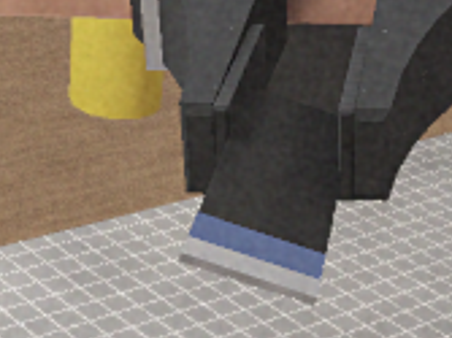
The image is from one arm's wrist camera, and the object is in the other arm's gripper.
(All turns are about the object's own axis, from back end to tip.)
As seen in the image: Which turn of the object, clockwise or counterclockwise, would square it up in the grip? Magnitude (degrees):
Counterclockwise, 18°
